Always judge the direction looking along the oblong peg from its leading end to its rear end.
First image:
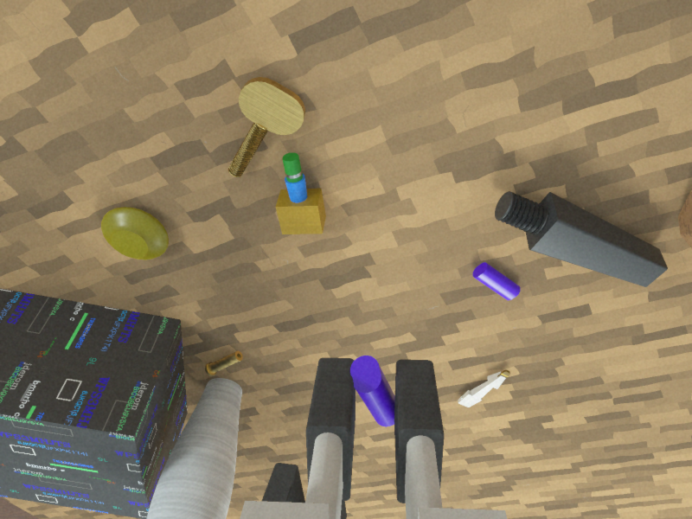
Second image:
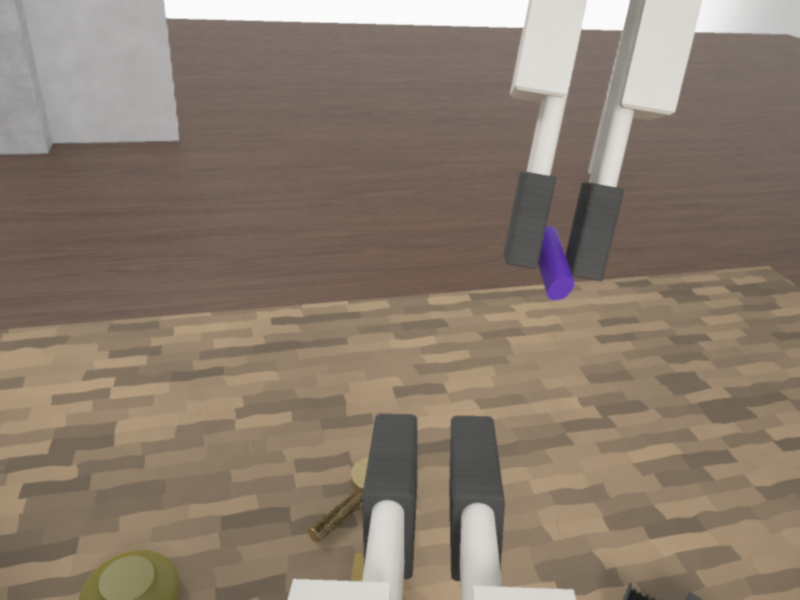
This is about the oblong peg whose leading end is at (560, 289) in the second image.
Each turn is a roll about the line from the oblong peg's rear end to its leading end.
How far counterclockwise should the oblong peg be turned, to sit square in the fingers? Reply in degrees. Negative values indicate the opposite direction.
12
